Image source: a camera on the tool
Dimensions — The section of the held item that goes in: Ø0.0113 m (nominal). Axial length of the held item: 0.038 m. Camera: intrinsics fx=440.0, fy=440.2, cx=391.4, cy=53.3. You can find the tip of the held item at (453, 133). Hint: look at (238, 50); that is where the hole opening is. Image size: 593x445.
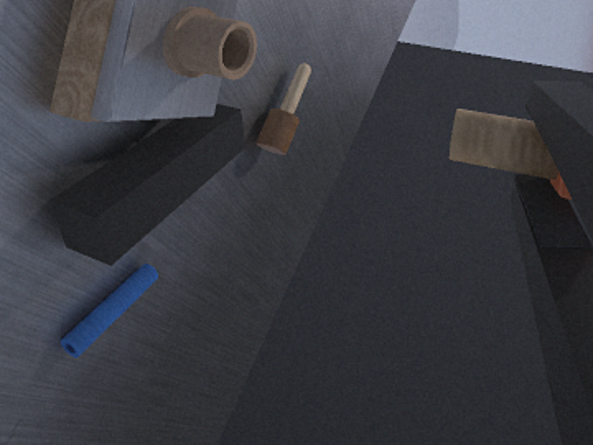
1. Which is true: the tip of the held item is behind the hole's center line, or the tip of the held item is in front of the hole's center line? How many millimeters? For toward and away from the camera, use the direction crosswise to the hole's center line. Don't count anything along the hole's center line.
In front, 10 mm

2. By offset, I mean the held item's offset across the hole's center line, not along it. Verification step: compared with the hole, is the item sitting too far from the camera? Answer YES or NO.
NO

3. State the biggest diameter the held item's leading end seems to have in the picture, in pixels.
51 px

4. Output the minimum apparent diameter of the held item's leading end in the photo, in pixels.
3 px

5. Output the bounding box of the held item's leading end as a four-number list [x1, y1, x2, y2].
[449, 108, 457, 159]

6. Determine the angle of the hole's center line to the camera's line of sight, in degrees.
54 degrees

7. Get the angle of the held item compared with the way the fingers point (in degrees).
75 degrees

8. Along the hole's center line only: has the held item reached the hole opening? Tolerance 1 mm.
No

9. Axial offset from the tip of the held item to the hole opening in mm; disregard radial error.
67 mm

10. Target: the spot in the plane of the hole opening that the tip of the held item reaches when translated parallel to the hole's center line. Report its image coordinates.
(206, 79)

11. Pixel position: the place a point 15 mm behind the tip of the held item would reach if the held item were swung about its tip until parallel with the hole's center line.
(523, 149)

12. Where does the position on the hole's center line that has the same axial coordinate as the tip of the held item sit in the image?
(466, 94)
